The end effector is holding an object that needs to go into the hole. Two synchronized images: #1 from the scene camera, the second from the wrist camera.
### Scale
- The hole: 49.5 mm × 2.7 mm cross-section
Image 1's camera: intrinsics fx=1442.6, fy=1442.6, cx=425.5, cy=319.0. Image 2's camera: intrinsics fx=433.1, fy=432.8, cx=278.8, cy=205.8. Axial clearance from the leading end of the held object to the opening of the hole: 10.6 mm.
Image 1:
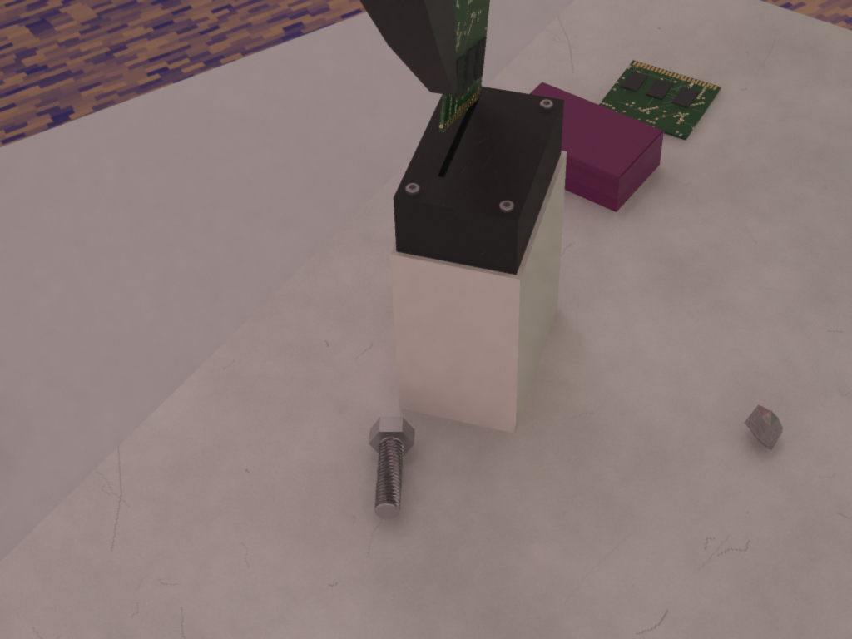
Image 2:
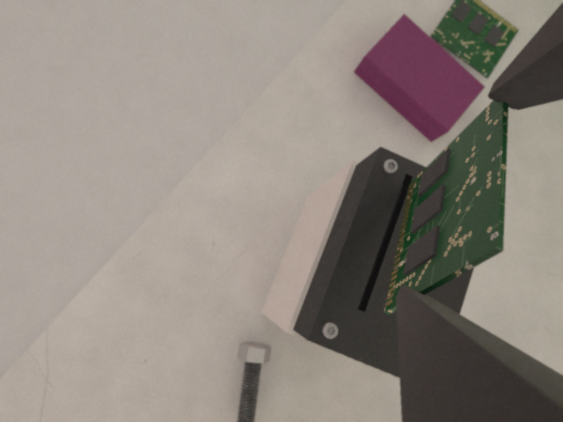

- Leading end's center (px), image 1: (460, 114)
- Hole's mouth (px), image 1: (459, 134)
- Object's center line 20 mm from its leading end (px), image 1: (465, 60)
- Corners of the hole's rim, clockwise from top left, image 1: (474, 93), (481, 94), (444, 177), (437, 176)
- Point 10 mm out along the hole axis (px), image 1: (459, 112)
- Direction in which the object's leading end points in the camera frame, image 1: [-0.08, 0.90, 0.43]
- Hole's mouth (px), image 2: (386, 240)
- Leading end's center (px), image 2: (400, 243)
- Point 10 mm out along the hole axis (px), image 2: (398, 238)
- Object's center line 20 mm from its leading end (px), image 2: (437, 213)
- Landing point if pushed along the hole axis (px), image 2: (386, 245)
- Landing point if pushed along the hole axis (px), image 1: (460, 136)
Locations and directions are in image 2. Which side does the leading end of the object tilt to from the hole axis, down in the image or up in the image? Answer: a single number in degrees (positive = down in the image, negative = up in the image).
18
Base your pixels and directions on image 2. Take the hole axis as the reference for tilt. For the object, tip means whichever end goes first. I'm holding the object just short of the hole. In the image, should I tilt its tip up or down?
Up
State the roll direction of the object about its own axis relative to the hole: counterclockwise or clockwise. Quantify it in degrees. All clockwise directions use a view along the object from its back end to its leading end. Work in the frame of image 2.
1° clockwise
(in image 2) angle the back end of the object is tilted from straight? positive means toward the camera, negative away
-12°
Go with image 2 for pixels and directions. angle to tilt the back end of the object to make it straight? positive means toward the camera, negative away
+12°
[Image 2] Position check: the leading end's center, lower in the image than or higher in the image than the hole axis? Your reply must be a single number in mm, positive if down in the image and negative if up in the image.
1.5
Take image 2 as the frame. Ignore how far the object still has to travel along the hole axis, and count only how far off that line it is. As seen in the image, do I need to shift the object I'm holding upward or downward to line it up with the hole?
upward
